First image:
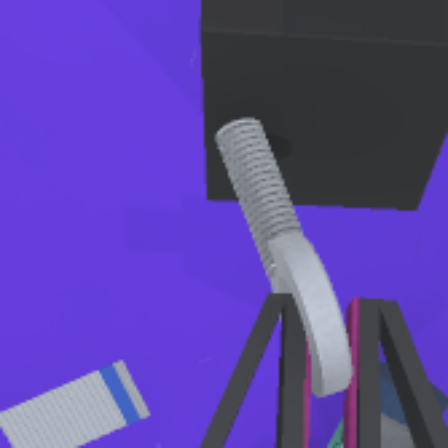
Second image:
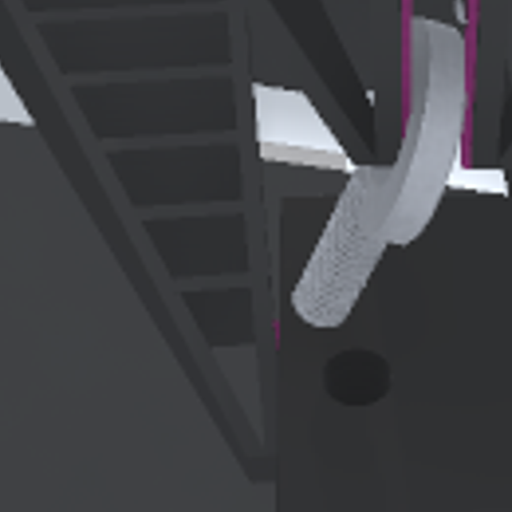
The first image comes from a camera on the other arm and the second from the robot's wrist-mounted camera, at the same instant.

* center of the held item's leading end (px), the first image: (237, 130)
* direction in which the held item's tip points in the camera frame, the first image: [-0.35, -0.89, 0.28]
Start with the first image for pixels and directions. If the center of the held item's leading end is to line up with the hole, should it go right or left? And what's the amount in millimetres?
3.0 mm right
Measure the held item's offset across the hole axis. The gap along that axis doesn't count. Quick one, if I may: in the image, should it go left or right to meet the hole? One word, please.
right
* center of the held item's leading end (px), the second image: (320, 305)
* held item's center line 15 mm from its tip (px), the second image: (381, 187)
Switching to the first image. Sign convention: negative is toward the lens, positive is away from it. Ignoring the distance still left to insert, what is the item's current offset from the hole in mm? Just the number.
-6.4
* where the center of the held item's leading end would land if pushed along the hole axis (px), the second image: (321, 318)
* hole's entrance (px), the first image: (266, 147)
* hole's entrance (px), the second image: (357, 377)
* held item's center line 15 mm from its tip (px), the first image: (287, 260)
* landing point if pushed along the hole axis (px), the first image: (238, 115)
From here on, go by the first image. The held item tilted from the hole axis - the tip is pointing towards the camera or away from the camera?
towards
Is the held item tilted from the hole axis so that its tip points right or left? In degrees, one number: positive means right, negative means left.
-21
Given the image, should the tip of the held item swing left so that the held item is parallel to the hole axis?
no
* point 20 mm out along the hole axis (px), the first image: (259, 320)
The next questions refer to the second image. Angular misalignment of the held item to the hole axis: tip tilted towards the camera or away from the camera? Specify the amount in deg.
3° away
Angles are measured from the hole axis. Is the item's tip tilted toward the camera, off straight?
No.
